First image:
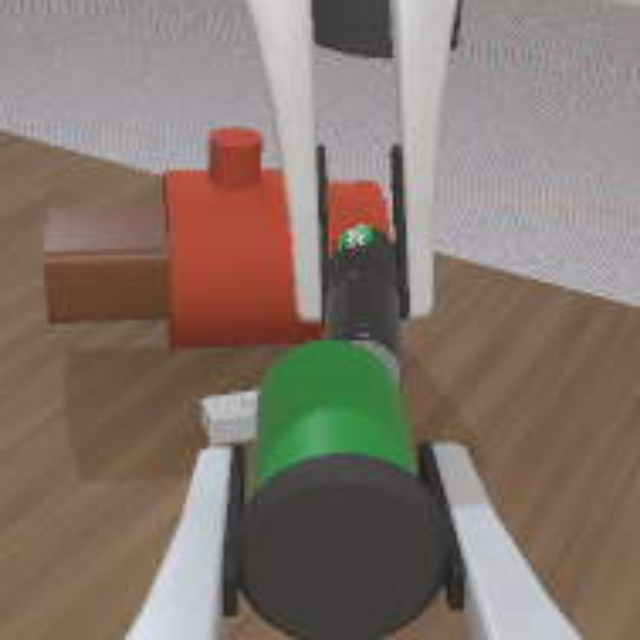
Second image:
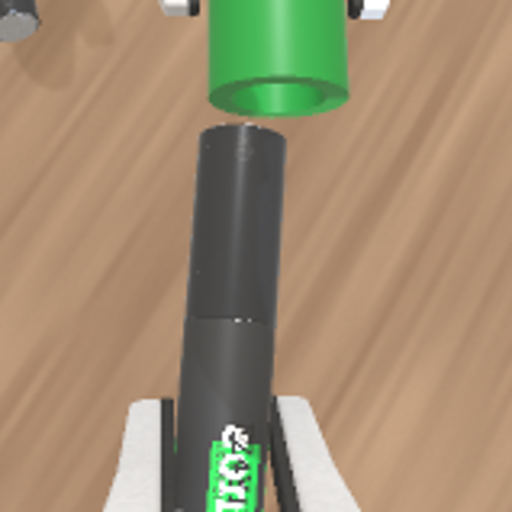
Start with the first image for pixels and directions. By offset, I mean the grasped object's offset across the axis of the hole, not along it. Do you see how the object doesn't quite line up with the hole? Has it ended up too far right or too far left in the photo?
It's ended up too far right.
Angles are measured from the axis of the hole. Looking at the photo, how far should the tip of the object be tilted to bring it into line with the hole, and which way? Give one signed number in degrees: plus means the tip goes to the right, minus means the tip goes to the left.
5°
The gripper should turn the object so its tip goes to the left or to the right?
So the tip goes to the right.
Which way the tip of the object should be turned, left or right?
It should be turned to the right.
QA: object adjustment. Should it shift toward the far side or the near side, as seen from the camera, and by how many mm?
Far side, 1.1 mm
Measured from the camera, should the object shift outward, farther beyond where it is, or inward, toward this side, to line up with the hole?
Outward
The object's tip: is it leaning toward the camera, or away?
away
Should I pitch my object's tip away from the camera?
No.
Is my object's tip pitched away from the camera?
Yes.
